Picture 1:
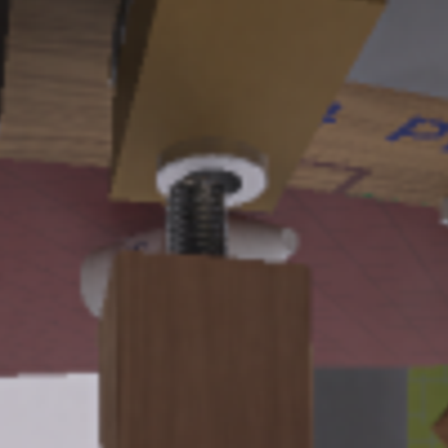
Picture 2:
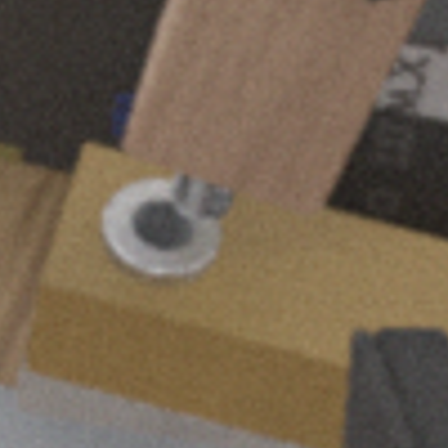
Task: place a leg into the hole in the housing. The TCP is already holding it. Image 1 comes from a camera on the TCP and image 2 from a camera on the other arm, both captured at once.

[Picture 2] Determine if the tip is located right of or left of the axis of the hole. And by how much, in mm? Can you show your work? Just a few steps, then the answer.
Tip at [199, 198], hole at [163, 224]
Gap along the axis ≈ 4.3 mm
Pushed straight in, it lands at [194, 215]
Its miss has a component of 27.2 px right
Scale that way ≈ 6.25 px/mm
Offset = 27.2 / 6.25 = 4.4 mm
=> Right, 4.4 mm
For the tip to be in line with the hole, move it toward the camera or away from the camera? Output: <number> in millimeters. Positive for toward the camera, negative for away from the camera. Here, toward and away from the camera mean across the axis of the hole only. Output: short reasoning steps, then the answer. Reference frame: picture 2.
Picture 2: tip at [199, 198], hole at [163, 224]
Picture 1: tip at [196, 191], hole at [211, 183]
Let g be the gap along the axis, d the offset away from picture 2's camera, and s the offset to the right in picture 2
s ≈ 4.4 mm
In picture 2 it looks 5.4 mm out along the axis: 0.63 g + 0.77 d - 0.01 s = 5.4
In picture 1 it looks 1.4 mm out along the axis: 0.88 g - 0.1 d - 0.47 s = 1.4
Solving: g = 4.3 mm, d = 3.5 mm
=> 3.5
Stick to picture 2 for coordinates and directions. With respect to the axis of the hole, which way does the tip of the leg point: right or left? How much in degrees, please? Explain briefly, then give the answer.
Tip at [199, 198]
30 mm back along its center line: [257, 70]
If it were straight, that would be at [241, 65]
The difference has a component of 16.8 px right
At about 7.08 px/mm, that's 16.8 / 7.08 = 2.4 mm
Its rear end leans asin(2.4 / 30) = 5° that way, so its tip points left
=> Left, 5°
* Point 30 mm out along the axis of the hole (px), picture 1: [212, 343]
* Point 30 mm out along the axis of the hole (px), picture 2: [200, 95]
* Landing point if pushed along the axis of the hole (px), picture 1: [196, 169]
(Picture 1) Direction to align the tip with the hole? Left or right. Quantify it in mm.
Right, 2.6 mm
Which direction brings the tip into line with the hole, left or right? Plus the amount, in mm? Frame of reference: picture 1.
Right, 2.6 mm
